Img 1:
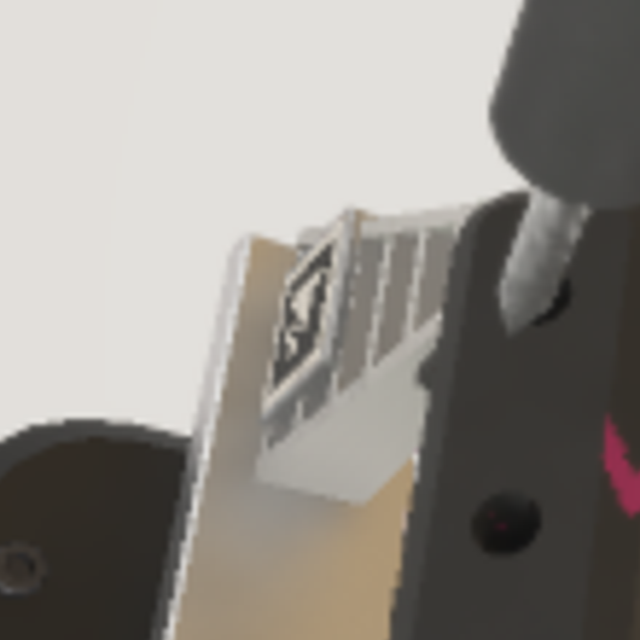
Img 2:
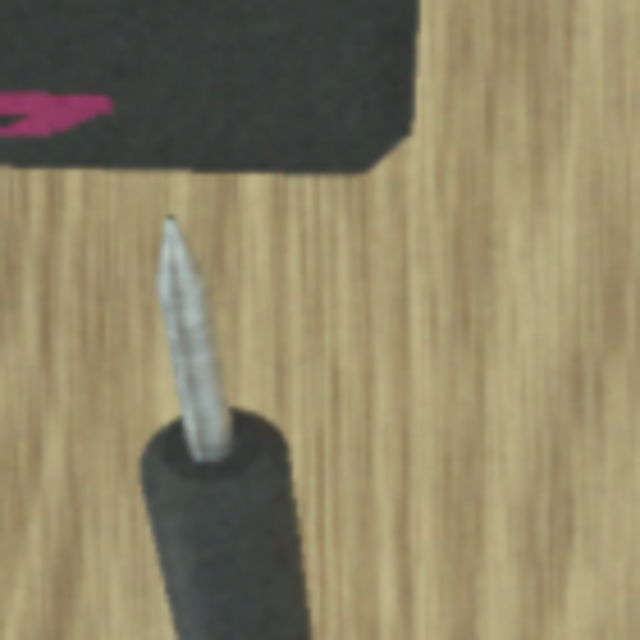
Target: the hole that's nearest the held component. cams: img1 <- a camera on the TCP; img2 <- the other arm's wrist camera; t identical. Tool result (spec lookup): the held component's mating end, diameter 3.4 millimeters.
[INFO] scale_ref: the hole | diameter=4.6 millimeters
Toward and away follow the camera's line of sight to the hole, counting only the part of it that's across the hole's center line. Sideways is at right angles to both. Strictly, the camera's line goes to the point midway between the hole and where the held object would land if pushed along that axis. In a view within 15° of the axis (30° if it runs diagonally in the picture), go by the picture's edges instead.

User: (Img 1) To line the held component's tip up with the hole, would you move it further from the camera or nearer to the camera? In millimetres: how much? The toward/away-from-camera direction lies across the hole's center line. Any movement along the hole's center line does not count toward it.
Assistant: Further, 3.9 mm

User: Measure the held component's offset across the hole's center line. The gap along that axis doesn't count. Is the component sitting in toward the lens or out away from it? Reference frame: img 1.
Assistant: in

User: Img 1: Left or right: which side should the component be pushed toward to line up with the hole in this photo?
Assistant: right

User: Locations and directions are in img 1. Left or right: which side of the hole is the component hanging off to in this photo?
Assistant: left

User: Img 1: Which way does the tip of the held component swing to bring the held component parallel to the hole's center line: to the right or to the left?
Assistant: Right

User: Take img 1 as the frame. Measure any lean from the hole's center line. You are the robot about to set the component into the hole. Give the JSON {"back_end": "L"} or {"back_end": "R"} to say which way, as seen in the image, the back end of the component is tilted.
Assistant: {"back_end": "R"}
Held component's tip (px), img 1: [510, 332]
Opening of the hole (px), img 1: [538, 295]
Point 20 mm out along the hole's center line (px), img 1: [440, 144]
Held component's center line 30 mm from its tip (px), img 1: [615, 62]
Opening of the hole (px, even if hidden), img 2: [248, 157]
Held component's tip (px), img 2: [171, 218]
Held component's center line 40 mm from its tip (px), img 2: [237, 594]
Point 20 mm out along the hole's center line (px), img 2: [242, 454]
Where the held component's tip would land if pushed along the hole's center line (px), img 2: [171, 155]
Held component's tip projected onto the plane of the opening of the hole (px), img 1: [528, 358]

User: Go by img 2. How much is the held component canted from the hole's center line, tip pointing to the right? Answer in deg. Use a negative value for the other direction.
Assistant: -7

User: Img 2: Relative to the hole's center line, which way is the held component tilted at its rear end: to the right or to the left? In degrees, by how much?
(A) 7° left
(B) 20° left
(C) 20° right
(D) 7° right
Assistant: D
